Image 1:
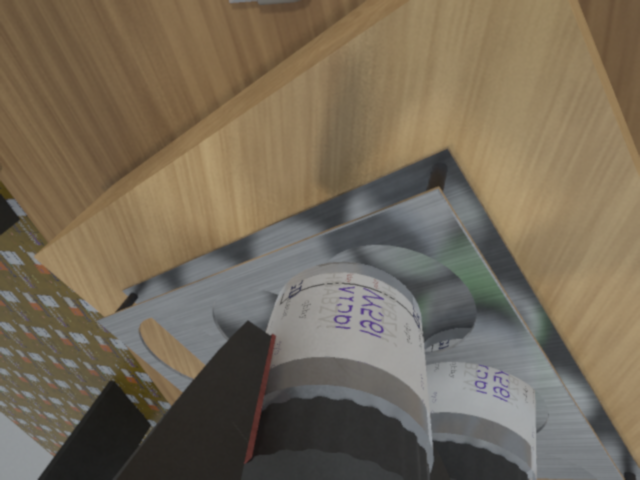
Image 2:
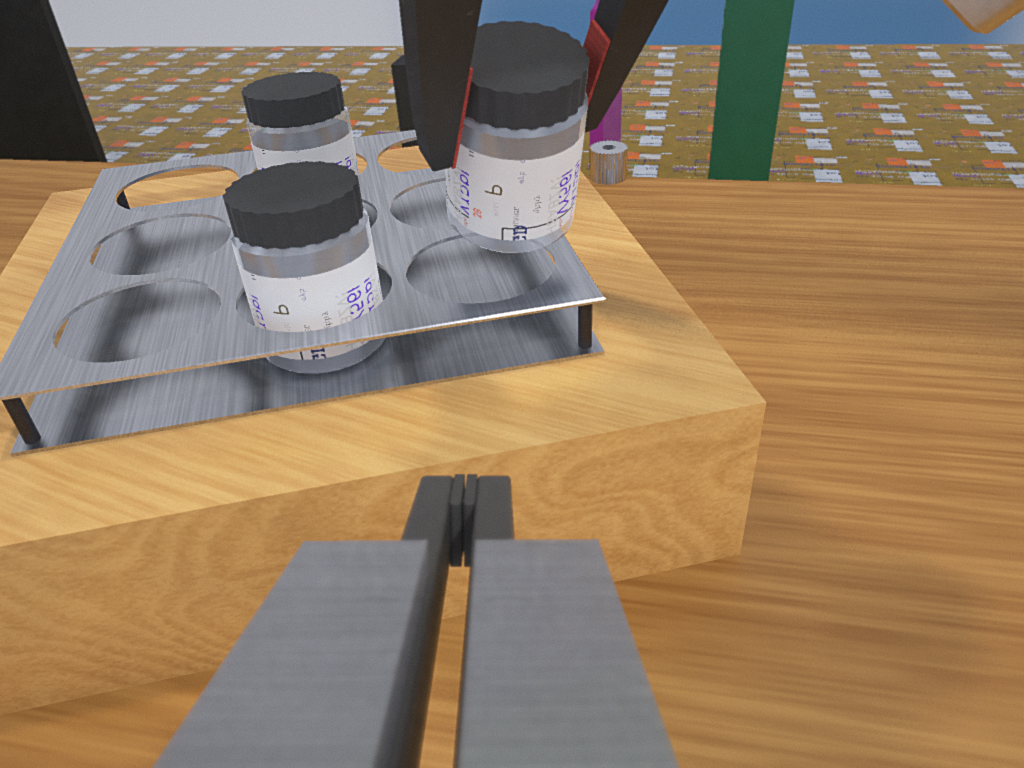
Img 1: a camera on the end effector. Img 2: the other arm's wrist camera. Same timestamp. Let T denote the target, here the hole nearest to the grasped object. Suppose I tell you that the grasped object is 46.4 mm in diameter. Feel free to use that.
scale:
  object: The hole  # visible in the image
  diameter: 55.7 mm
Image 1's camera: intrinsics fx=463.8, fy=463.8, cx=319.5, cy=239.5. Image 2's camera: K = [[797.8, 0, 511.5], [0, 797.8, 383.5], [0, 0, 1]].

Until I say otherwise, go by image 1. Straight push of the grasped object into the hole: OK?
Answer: Not yet. Tilt the grasped object's back end 9.2° to the left and 12.0° away from the viewer, pivoting on its leading end. Shift the grasped object 13 mm to the right and 6 mm away from the viewer. Then guide it straight in.
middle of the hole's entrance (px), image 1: [392, 305]
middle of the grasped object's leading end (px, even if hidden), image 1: [347, 318]
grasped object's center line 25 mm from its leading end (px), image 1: [340, 379]
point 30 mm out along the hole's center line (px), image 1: [372, 379]
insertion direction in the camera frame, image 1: [0.31, -0.64, 0.70]
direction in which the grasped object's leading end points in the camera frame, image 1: [0.13, -0.52, 0.84]
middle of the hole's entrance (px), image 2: [480, 264]
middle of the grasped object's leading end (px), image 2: [510, 214]
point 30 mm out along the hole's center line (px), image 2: [473, 188]
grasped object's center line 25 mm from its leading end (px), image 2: [513, 156]
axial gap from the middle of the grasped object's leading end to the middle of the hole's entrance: 16 mm
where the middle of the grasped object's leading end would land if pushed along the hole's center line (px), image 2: [512, 253]
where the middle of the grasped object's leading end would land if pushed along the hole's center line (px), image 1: [359, 282]

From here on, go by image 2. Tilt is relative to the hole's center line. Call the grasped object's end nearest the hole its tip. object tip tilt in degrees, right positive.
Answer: -4.6

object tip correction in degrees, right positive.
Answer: 4.6

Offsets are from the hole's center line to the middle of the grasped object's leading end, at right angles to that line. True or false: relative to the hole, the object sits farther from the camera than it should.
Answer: True

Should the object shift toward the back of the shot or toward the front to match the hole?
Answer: Toward the front
